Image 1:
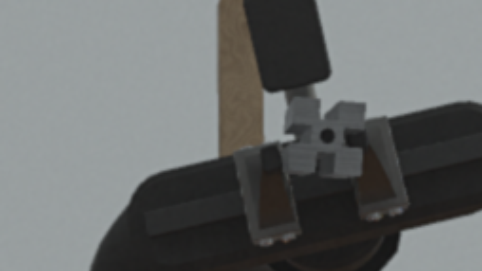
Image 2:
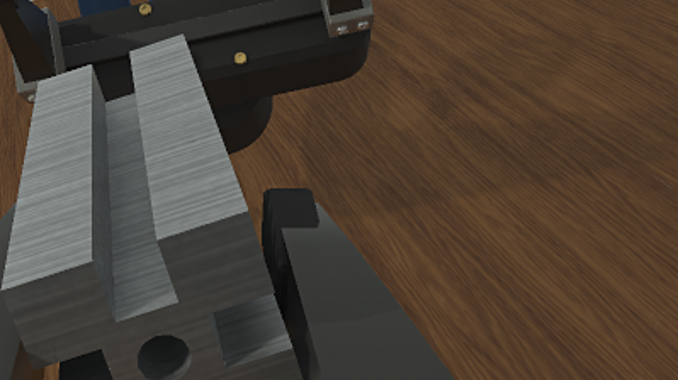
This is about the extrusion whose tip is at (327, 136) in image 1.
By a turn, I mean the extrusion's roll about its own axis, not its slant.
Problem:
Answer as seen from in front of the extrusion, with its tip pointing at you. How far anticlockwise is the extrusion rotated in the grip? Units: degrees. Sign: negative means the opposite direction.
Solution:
-18
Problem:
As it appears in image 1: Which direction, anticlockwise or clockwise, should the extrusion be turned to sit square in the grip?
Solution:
anticlockwise
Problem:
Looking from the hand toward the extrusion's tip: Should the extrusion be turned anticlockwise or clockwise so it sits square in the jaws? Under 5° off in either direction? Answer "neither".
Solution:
clockwise
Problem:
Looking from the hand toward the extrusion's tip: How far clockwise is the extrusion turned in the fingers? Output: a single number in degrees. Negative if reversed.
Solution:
-18
